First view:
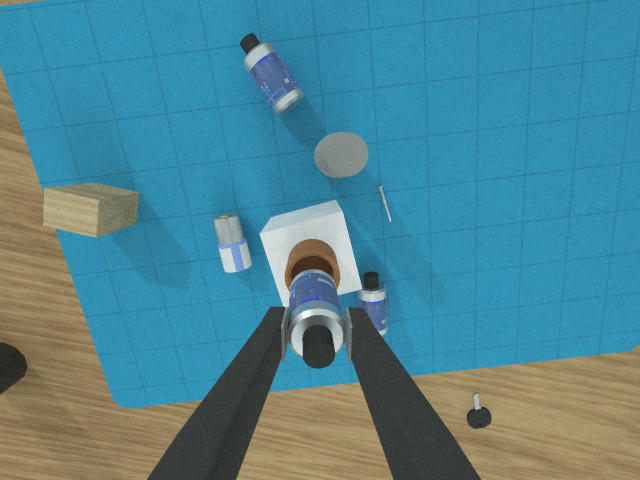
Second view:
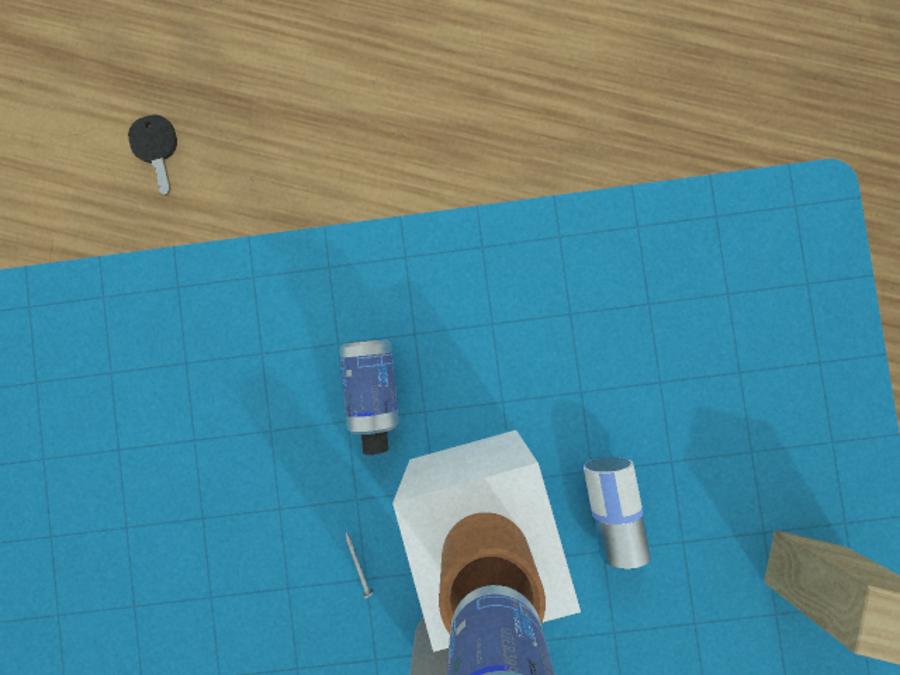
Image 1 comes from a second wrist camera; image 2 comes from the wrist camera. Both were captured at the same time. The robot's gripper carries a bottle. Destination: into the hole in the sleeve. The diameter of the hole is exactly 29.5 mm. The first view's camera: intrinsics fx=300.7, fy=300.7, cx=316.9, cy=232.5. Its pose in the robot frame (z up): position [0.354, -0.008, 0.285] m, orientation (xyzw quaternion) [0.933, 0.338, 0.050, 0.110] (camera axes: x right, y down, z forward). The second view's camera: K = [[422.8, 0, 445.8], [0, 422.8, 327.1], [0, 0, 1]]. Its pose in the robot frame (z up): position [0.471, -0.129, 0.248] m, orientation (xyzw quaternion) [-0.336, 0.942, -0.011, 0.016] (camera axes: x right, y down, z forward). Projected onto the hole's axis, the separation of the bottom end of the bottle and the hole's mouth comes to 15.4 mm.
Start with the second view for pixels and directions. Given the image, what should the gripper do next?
Tilt the bottle's tail end 3.2 deg away from the viewer, pivoting on its leading end. Move the bottle 1.1 mm away from the viewer. Then slide it straight in.
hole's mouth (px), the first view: (312, 277)
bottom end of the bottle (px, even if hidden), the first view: (312, 288)
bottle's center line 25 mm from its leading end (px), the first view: (314, 310)
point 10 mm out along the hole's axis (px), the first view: (312, 283)
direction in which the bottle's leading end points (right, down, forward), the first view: [-0.06, -0.29, 0.96]
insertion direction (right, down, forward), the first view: [-0.02, -0.24, 0.97]
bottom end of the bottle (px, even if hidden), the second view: (495, 629)
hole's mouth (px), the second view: (492, 602)
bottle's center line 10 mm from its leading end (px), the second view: (497, 650)
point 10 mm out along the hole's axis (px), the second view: (494, 621)
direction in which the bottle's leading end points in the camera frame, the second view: [0.06, 0.08, 0.99]
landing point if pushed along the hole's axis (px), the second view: (491, 599)
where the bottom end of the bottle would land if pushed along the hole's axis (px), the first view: (312, 279)
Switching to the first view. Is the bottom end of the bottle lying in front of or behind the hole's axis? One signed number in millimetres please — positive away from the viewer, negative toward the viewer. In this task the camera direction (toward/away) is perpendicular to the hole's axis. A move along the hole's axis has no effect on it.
1.1
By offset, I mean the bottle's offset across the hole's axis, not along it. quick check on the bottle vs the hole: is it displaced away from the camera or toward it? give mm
away from the camera, 1.1 mm
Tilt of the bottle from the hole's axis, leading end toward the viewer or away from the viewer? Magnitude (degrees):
toward, 3.0 deg
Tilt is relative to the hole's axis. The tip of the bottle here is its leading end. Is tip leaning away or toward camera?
toward
